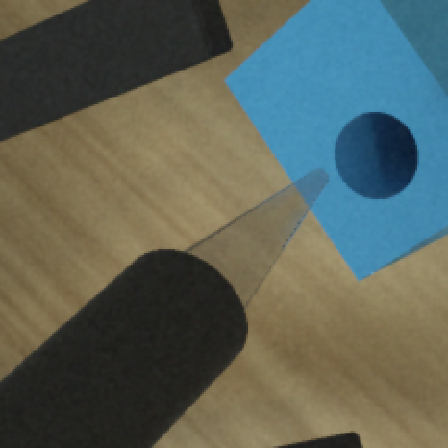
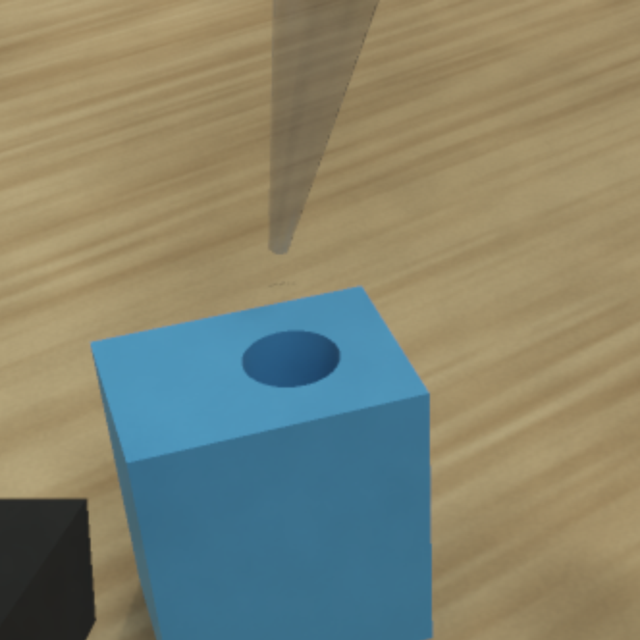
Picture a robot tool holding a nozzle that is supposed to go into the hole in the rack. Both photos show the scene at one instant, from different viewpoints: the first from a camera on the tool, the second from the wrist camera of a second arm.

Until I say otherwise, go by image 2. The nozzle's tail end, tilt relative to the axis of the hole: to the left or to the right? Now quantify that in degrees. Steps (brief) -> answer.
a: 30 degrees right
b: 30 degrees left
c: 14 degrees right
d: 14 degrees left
Leading end at [278, 249]
20 mm back along its center line: [314, 52]
If it were straight, that would be at [259, 48]
The difference has a component of 54.8 px to the right
At about 11.48 px/mm, that's 54.8 / 11.48 = 4.8 mm
Its tail end leans asin(4.8 / 20) = 14° that way, so its leading end points to the left
Answer: c

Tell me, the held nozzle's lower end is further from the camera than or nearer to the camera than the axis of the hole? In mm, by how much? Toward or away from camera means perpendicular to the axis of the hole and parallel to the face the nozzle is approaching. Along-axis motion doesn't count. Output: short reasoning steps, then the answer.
Image 2: leading end at [278, 249], hole at [291, 358]
Image 1: leading end at [320, 176], hole at [375, 156]
Let g be the gap along the axis, d the offset away from image 2's camera, and s the offset to the right in image 2
s ≈ -0.3 mm
In image 2 it looks 10.6 mm out along the axis: 0.82 g + 0.57 d = 10.6
In image 1 it looks 5.8 mm out along the axis: 0.51 g - 0.86 d = 5.8
Solving: g = 12.5 mm, d = 0.7 mm
Answer: further, 0.7 mm
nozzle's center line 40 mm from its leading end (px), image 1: [119, 373]
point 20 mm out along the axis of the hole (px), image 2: [274, 180]
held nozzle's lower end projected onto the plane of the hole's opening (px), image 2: [288, 354]
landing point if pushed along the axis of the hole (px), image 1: [379, 151]
